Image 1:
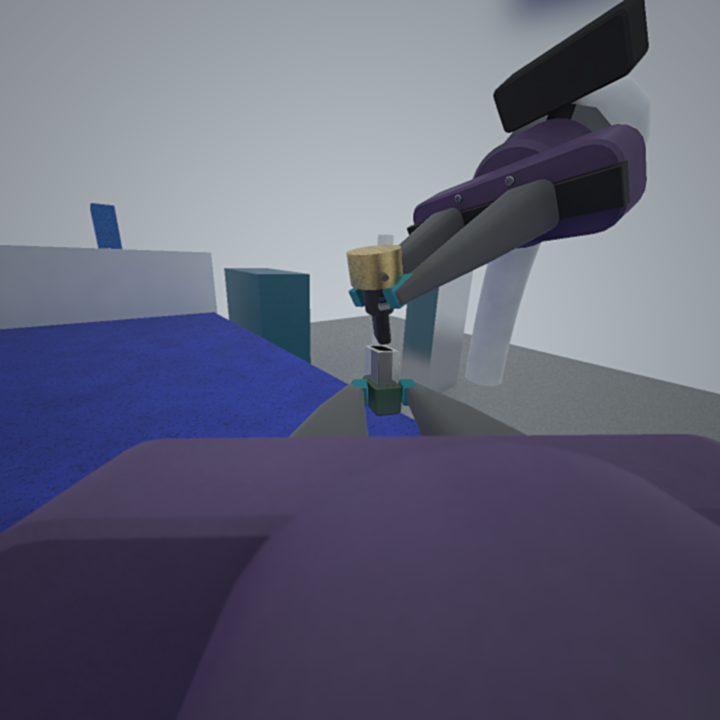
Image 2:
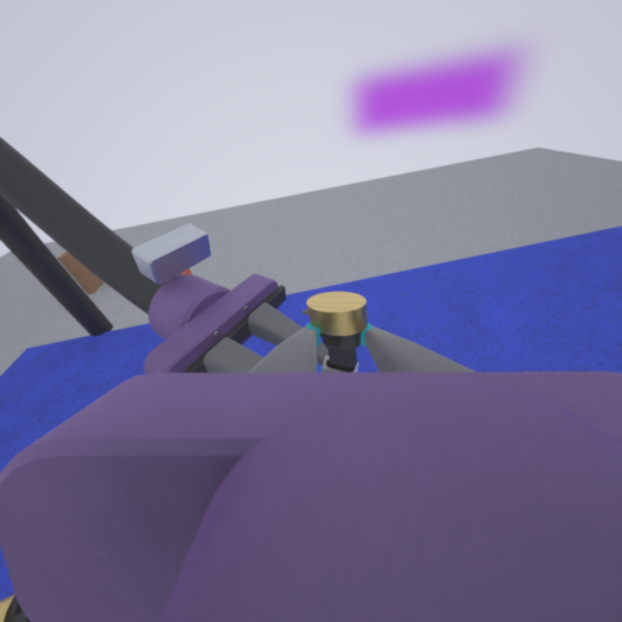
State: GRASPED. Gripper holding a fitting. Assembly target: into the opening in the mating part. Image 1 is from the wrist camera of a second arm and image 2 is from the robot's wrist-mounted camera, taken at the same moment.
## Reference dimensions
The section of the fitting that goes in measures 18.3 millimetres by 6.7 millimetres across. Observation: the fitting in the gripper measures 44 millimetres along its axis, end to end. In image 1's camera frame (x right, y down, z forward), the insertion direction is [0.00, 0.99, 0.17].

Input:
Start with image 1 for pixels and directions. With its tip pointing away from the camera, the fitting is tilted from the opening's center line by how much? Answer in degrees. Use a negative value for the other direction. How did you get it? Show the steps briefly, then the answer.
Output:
If it were straight, the fitting would be seen about 83° from end-on
It's seen about 68° from end-on
Its rear end leans 83 - 68 = 15° nearer to the camera, so its tip points further from the camera
=> 15
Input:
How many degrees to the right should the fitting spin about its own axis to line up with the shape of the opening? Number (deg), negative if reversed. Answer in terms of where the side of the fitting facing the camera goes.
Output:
8
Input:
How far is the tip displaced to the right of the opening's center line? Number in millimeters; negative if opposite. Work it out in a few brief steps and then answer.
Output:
Tip at (382, 338), opening at (381, 348)
Gap along the axis ≈ 4.8 mm
Pushed straight in, it lands at (382, 347)
Its miss has a component of 0.9 px to the right
Scale that way ≈ 1.94 px/mm
Offset = 0.9 / 1.94 = 0.5 mm
=> 0.5
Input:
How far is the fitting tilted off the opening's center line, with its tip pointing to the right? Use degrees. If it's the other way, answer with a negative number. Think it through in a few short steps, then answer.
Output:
Tip at (382, 338)
30 mm back along its center line: (376, 280)
If it were straight, that would be at (383, 278)
The difference has a component of 6.8 px to the left
At about 2.05 px/mm, that's 6.8 / 2.05 = 3.3 mm
Its rear end leans asin(3.3 / 30) = 6° that way, so its tip points to the right
=> 6
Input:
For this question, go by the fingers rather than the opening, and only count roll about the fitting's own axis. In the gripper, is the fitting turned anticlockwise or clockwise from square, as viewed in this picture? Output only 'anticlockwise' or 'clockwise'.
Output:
clockwise
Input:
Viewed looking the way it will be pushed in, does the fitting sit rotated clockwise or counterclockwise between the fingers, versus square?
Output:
clockwise
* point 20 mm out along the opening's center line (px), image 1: (381, 308)
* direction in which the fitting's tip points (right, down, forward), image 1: [0.13, 0.90, 0.41]
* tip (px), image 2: (343, 362)
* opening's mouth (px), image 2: (340, 365)
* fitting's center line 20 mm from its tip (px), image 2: (339, 336)
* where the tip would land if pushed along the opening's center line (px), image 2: (342, 367)
